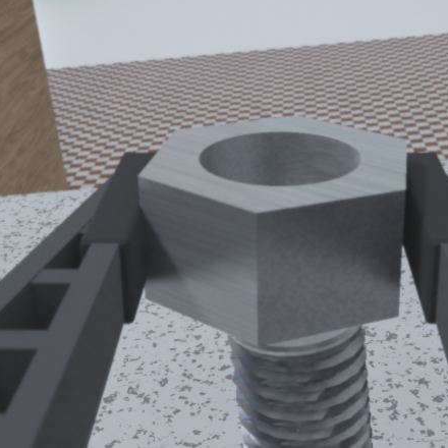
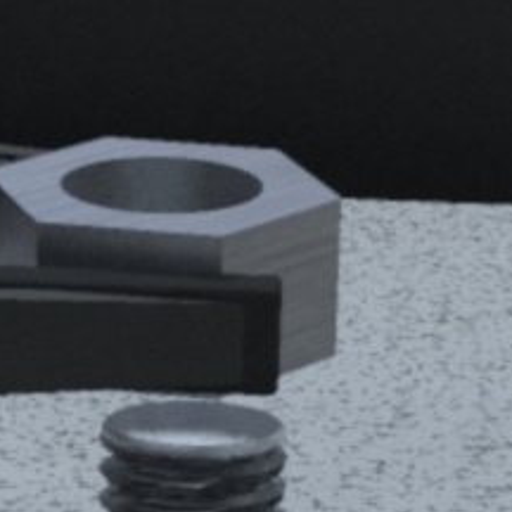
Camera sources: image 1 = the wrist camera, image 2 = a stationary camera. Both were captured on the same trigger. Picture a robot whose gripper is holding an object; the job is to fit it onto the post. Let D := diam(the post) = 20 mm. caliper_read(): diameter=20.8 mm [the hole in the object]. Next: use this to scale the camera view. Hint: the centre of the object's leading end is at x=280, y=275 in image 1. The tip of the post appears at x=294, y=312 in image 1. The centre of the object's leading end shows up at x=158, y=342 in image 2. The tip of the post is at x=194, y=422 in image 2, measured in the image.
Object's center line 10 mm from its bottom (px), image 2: x=160, y=250
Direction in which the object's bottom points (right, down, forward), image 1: [0.00, 0.94, 0.35]
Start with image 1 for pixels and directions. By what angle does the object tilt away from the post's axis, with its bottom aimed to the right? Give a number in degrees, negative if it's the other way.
-5.4
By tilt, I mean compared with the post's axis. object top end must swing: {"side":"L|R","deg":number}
{"side":"L","deg":5.4}
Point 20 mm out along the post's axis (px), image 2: x=199, y=232
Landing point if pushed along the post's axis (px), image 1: x=285, y=327
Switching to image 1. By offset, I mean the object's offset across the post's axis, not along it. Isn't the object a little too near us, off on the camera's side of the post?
Yes
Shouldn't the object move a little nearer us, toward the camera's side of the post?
No
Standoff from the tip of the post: 8.0 mm
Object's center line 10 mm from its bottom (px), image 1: x=280, y=207
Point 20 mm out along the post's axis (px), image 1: x=281, y=181
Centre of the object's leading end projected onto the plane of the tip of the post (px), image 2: x=156, y=417
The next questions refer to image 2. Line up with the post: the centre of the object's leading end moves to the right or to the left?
Right
